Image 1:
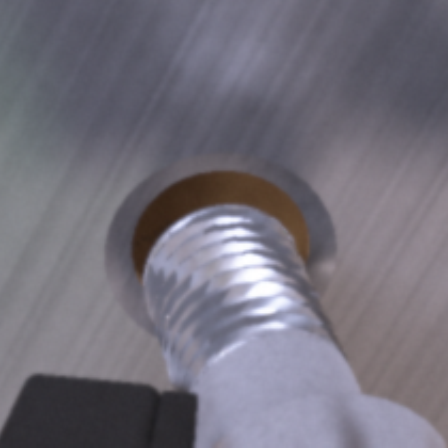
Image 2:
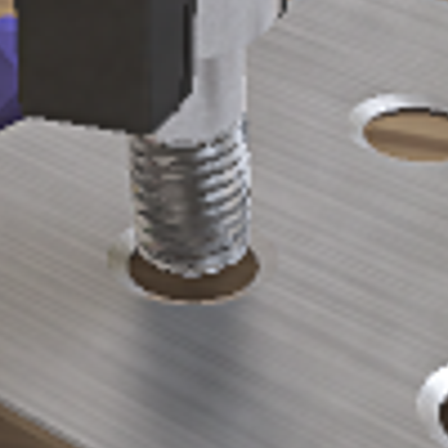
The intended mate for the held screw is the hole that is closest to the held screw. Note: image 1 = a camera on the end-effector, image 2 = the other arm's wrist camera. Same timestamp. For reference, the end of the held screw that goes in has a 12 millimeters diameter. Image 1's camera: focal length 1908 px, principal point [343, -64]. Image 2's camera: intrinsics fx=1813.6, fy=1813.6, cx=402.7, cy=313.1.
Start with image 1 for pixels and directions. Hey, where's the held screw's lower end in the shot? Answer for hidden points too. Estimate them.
[219, 270]
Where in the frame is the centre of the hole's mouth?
[221, 254]
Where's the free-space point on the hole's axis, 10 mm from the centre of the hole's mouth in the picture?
[226, 331]
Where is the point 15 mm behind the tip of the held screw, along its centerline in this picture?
[265, 389]
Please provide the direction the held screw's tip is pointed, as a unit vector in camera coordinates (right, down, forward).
[-0.26, -0.38, 0.89]
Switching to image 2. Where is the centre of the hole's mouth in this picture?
[193, 257]
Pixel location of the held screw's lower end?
[193, 239]
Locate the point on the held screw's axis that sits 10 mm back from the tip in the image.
[188, 162]
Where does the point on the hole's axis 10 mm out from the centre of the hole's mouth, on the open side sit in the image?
[193, 172]
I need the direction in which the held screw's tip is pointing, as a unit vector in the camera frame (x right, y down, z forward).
[-0.03, 0.73, 0.68]
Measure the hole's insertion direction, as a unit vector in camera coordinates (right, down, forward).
[-0.06, 0.83, 0.55]
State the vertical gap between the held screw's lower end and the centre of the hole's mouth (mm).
2 mm
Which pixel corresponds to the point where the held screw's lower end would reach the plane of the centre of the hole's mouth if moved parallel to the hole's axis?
[193, 257]
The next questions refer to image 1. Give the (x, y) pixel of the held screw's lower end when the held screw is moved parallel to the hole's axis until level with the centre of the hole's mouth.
[218, 254]
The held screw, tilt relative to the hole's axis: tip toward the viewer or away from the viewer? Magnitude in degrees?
Toward, 1 deg
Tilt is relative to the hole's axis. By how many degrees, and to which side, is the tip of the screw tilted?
10° to the left
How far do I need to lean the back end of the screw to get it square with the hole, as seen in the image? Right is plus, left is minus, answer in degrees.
-10°
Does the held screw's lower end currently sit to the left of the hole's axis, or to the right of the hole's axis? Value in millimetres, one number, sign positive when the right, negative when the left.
0
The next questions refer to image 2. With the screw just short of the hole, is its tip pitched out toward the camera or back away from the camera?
Back away from the camera
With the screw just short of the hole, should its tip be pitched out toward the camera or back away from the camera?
Out toward the camera
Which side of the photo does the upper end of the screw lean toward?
The left.
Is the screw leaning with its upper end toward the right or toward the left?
Its upper end is leaning toward the left.
